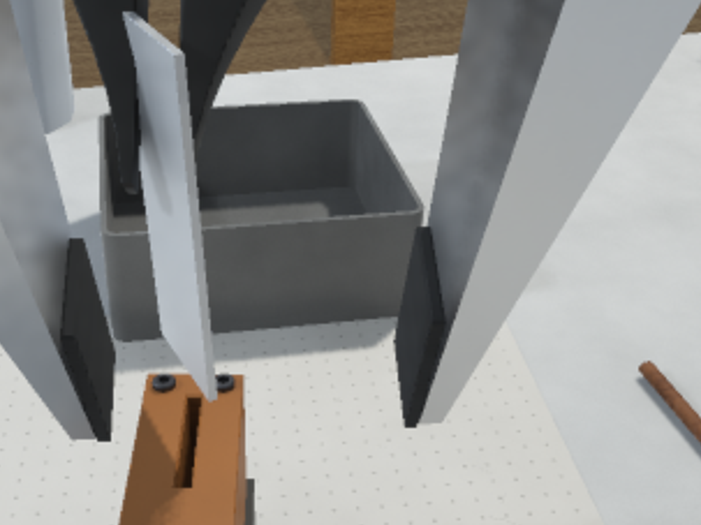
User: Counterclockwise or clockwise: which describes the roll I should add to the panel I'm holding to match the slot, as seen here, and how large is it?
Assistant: Clockwise, 27°.

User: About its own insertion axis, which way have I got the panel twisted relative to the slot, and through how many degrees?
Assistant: Counterclockwise, through 27 degrees.

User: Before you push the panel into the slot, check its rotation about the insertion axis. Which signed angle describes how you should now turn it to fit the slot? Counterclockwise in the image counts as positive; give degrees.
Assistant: -27°

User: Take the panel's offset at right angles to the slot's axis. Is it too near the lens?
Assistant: No

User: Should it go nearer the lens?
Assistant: Yes

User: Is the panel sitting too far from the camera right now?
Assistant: Yes

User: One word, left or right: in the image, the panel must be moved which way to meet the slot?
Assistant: left

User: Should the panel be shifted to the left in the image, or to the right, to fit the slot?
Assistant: It should be shifted to the left.

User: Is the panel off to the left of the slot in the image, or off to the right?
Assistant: It's off to the right.

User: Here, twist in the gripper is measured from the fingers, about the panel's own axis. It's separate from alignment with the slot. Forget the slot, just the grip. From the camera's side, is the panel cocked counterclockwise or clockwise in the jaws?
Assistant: counterclockwise

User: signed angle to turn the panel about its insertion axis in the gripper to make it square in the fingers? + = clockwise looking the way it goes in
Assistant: +27°

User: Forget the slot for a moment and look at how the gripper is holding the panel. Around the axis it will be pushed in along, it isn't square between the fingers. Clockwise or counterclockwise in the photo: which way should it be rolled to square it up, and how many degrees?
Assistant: clockwise, 27 degrees

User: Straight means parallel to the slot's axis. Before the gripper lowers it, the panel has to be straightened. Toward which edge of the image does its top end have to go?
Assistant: Right

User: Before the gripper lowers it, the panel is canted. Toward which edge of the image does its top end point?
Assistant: Left

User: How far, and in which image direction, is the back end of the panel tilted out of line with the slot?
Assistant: 2° to the left
